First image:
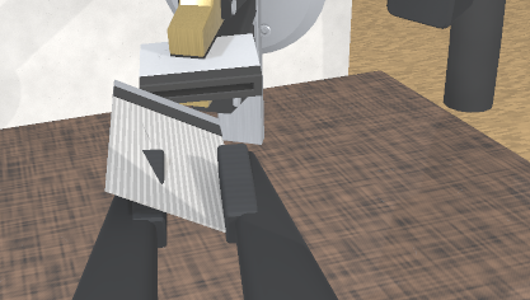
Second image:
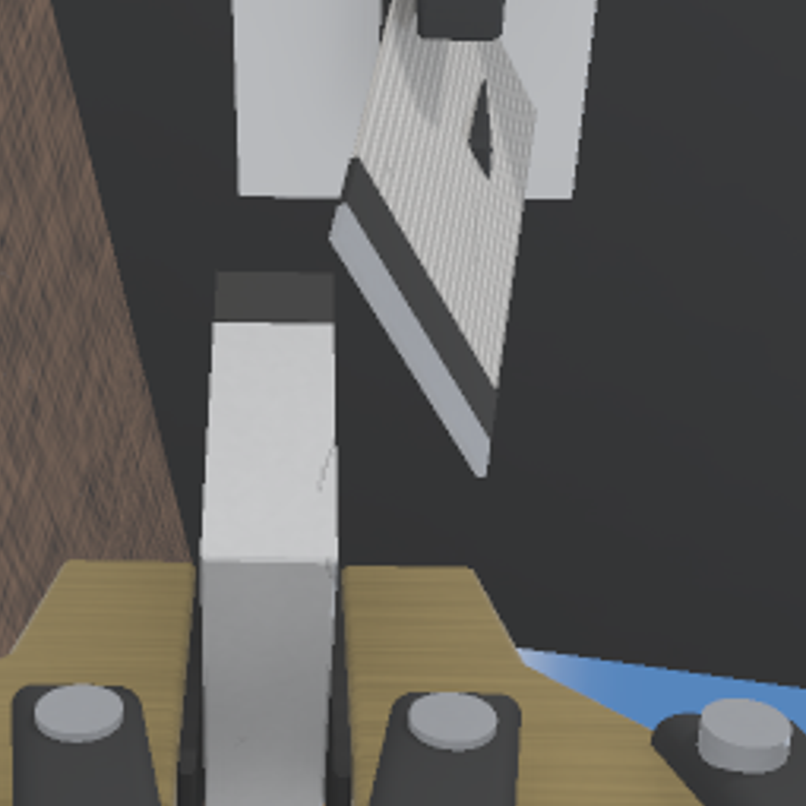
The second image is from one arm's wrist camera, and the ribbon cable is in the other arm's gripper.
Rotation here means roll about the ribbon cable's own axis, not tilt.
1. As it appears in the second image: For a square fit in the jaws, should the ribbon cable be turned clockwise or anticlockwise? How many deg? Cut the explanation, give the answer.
27 degrees clockwise

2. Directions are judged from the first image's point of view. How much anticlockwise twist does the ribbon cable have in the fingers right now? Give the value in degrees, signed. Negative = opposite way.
-27

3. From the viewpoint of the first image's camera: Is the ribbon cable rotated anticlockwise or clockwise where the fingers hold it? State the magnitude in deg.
27 degrees clockwise

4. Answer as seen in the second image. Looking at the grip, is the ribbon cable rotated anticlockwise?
Yes

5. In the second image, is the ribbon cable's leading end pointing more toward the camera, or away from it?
Toward
